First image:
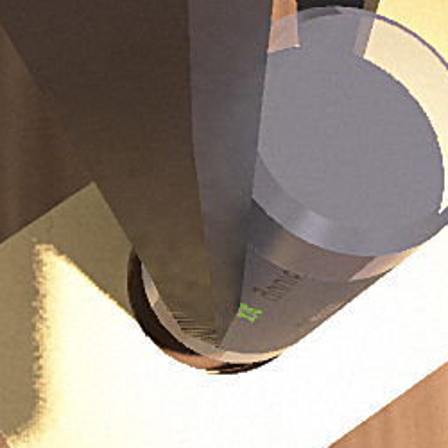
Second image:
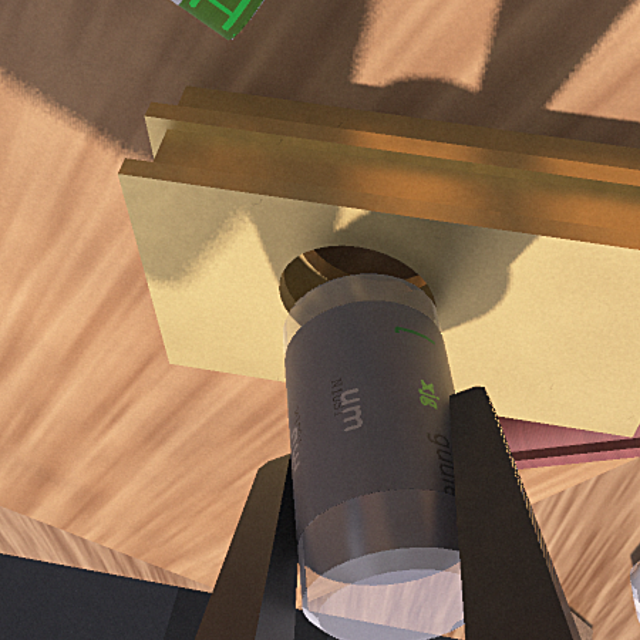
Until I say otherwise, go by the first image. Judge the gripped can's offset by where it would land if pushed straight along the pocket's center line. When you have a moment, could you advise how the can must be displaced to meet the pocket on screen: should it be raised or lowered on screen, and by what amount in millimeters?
Lowered, 0.7 mm
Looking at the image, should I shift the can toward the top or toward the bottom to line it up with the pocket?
Shift it toward the bottom of the image.
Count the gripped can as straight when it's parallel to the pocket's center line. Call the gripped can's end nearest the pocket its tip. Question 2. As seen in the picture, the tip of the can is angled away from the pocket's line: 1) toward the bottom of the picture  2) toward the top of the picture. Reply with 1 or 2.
1
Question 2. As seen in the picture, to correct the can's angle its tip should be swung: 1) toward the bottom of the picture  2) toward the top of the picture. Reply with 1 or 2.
2
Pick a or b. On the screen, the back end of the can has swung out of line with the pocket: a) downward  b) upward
b
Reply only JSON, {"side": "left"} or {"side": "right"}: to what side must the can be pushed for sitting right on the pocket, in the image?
{"side": "left"}
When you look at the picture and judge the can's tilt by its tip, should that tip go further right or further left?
The tip should go further right.
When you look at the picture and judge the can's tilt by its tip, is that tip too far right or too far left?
The tip is too far left.
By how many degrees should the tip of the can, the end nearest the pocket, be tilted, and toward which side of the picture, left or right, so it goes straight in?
10° to the right
